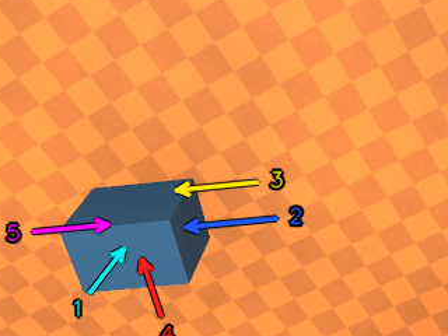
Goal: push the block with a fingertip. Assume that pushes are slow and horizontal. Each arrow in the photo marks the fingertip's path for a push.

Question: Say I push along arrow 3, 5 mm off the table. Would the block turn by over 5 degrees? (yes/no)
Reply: yes
